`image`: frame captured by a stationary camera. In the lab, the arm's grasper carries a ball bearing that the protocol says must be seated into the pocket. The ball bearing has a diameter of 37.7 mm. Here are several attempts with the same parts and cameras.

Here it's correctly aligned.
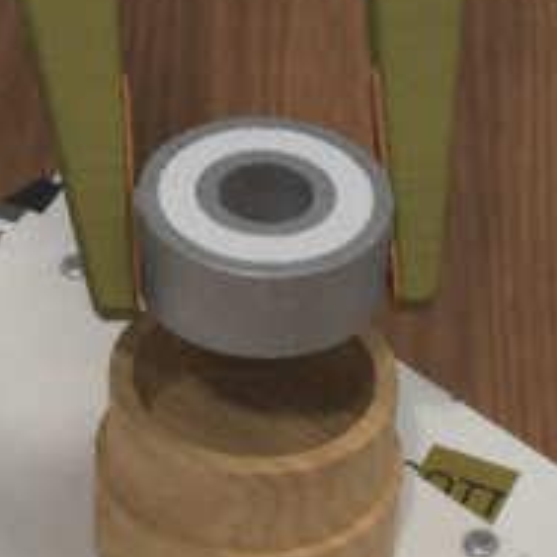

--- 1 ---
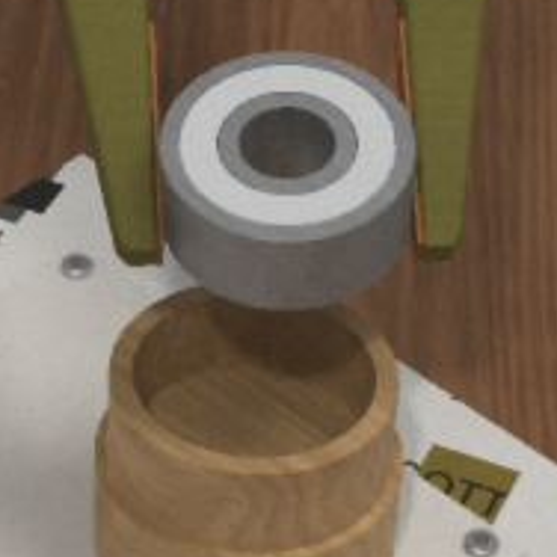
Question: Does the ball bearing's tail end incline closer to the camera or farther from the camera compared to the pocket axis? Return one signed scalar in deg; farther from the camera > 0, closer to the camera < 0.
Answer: -10
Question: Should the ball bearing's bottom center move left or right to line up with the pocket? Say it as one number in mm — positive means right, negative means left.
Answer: -3
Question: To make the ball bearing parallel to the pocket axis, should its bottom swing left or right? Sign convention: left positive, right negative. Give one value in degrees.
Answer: 2
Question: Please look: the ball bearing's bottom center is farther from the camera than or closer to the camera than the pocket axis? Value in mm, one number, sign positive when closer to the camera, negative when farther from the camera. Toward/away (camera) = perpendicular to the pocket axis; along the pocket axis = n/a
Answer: -6
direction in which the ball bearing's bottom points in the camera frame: [0.03, 0.63, 0.78]

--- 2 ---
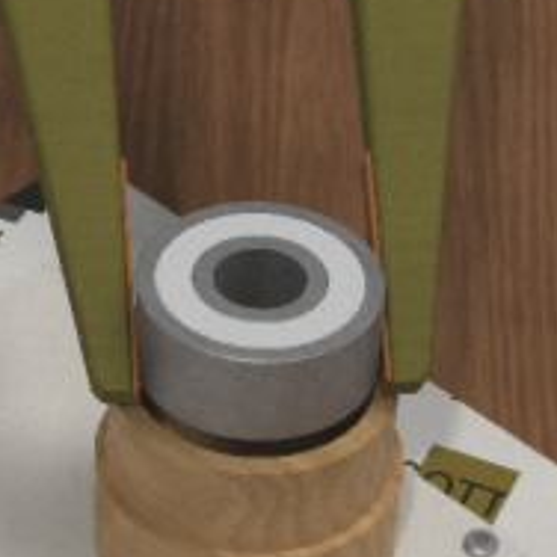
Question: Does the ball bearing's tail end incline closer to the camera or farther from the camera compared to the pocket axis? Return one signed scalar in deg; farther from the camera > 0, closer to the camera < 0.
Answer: 0
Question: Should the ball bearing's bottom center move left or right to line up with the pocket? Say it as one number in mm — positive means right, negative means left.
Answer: 0
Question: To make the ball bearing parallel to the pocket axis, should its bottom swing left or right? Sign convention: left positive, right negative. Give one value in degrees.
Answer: 0
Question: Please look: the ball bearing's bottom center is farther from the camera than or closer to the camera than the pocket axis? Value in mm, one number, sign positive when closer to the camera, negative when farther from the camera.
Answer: 0
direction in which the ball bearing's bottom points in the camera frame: [-0.02, 0.76, 0.65]

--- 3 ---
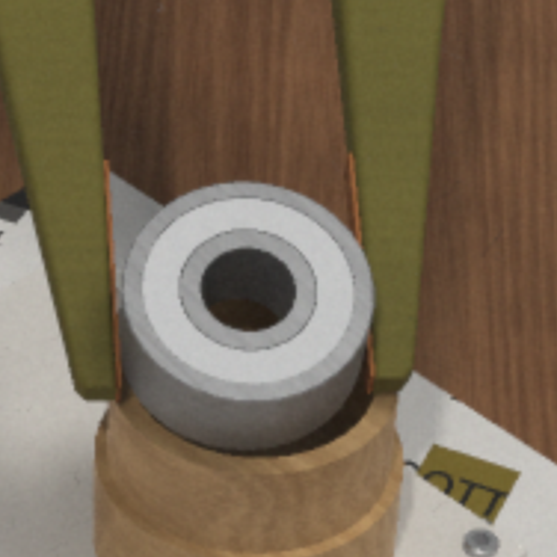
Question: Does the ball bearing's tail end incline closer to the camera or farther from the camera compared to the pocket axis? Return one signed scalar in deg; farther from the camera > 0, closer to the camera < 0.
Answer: -20
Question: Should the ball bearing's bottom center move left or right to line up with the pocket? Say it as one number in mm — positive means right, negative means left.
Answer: 2
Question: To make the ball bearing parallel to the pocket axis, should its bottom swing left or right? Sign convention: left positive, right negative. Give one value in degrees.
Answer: -3
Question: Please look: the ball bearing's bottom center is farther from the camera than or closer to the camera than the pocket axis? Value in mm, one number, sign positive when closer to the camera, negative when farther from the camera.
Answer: 0
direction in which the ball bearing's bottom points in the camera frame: [-0.05, 0.48, 0.88]

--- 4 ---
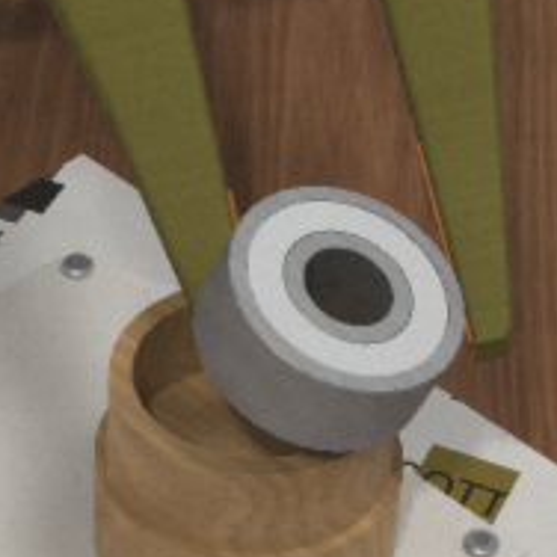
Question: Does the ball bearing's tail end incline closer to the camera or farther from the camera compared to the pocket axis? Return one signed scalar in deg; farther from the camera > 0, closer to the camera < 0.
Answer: -11
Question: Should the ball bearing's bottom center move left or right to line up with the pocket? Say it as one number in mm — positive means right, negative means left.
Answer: -8
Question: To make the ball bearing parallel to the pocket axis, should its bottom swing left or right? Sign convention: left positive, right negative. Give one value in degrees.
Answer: -18
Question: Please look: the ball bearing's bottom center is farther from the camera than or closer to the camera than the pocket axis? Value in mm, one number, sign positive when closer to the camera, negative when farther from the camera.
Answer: 3
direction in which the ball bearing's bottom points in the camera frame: [-0.31, 0.57, 0.76]

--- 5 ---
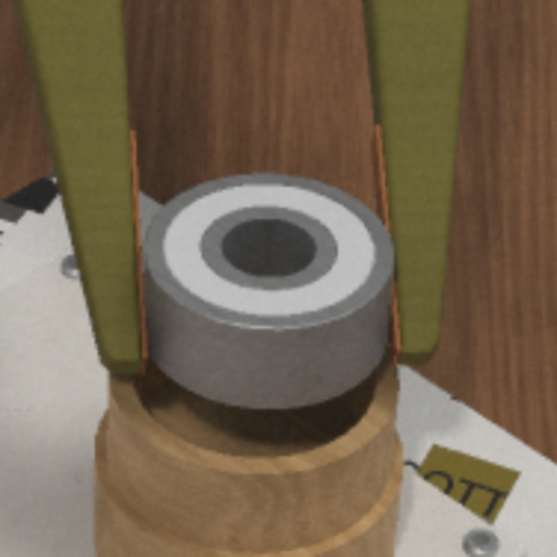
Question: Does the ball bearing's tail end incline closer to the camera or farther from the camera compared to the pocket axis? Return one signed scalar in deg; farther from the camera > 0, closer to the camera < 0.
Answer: 1
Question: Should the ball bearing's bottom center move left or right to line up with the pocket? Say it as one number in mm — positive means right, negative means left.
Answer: -1
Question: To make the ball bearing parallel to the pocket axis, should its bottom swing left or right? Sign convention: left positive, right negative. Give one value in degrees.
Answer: 1
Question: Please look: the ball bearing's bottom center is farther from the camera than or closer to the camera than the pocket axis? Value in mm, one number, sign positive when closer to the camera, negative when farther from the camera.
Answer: -2
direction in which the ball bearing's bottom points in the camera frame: [-0.01, 0.77, 0.64]

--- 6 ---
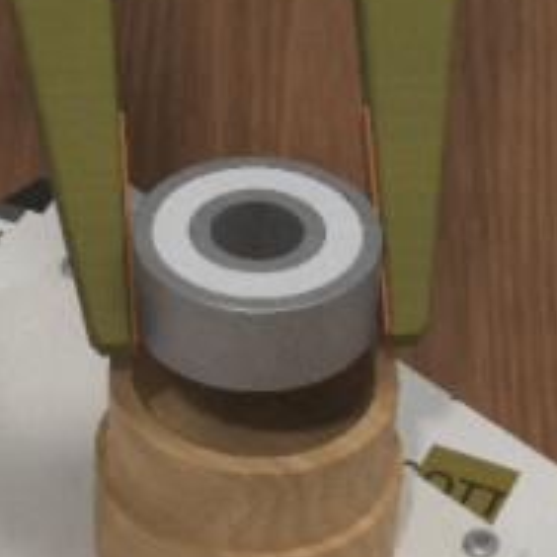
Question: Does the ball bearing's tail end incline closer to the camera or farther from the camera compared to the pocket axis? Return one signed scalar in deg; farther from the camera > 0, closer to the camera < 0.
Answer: 1
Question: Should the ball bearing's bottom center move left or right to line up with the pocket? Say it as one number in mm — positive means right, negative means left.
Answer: 1
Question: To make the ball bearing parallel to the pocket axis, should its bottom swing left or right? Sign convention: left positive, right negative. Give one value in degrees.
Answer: 1
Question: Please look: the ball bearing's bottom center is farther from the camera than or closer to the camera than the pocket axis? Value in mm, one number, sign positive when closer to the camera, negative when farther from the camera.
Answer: -4
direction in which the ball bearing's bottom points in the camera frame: [0.00, 0.77, 0.64]

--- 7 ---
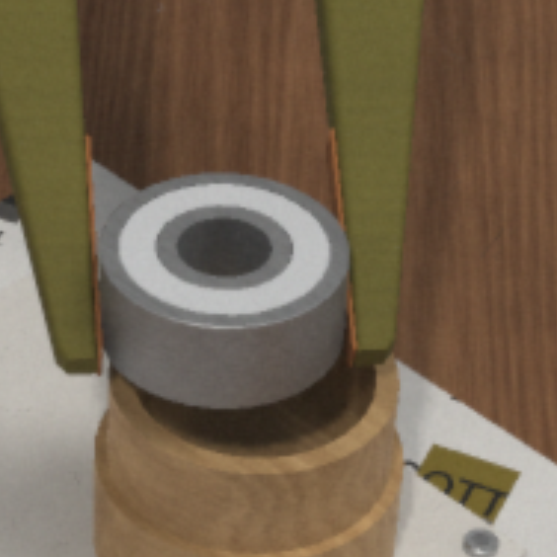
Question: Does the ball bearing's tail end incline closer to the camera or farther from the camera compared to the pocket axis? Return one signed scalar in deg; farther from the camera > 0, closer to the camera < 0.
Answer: 1
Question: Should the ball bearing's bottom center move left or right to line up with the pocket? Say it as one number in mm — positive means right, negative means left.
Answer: 6
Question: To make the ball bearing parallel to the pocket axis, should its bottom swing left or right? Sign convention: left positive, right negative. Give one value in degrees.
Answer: 0
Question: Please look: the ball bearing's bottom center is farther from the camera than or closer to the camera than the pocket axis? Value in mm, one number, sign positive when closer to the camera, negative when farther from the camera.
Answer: -1
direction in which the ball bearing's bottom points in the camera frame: [-0.02, 0.77, 0.64]
